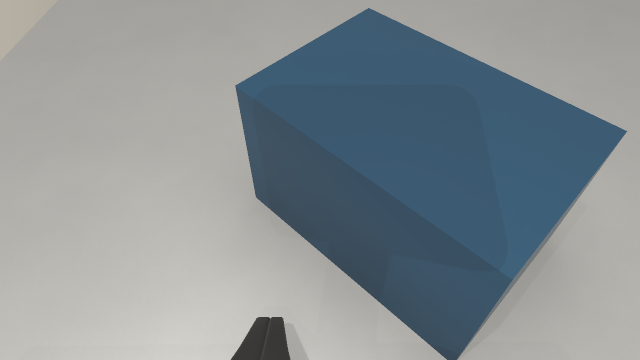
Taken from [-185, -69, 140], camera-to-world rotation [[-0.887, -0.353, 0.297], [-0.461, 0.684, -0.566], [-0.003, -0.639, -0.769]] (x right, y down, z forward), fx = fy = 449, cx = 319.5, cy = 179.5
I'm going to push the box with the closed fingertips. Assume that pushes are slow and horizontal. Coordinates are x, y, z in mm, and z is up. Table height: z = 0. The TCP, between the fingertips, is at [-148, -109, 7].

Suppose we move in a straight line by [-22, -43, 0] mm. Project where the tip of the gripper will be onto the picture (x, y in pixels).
[390, 245]

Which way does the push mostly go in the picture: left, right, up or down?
right

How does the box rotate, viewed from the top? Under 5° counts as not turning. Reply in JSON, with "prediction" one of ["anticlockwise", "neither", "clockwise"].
{"prediction": "anticlockwise"}

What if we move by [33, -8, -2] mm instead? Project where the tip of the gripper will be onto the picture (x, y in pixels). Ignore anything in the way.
[199, 264]

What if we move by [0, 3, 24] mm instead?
[256, 300]

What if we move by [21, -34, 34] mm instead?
[262, 153]
